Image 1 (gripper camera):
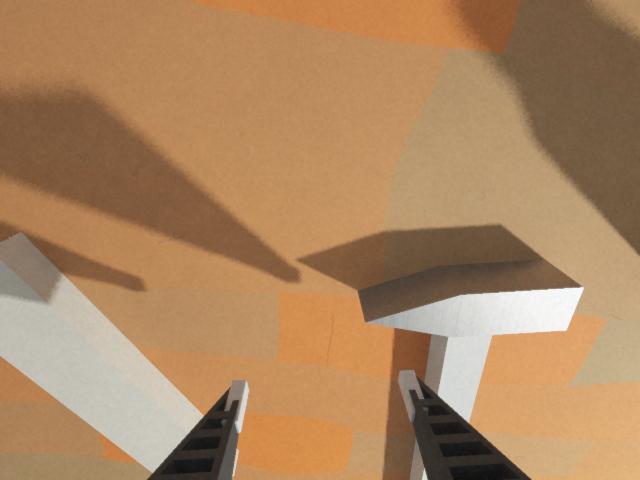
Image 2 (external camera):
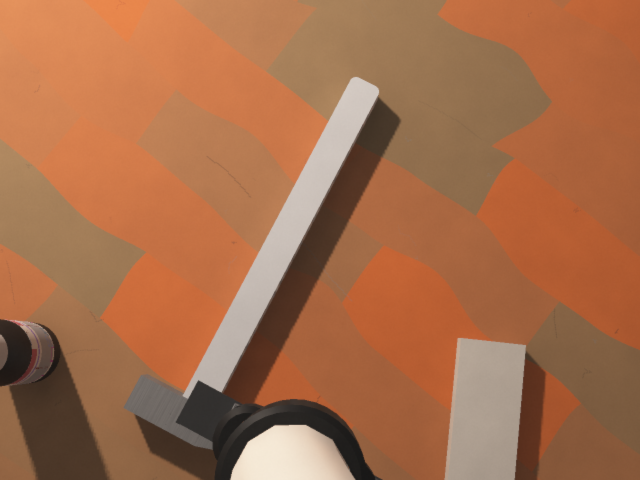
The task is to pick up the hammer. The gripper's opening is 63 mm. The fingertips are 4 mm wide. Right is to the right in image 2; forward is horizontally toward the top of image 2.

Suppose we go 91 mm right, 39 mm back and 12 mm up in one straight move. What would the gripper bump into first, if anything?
Nothing
